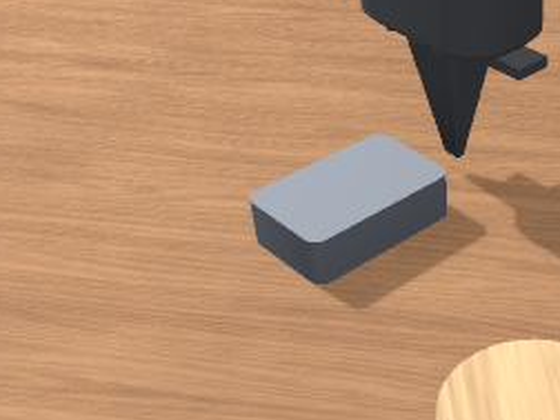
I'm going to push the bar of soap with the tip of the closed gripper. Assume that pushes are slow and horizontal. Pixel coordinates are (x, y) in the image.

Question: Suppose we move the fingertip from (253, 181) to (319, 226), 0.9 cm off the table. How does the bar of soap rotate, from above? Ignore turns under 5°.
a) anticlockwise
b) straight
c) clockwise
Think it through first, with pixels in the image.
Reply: In the image, it goes mostly right.
The center of mass is at (351, 205). Projected to the push's height, it's at (352, 209).
The push's line passes below the center of mass.
Pushing right, below the center of mass, turns it counterclockwise.
Answer: a
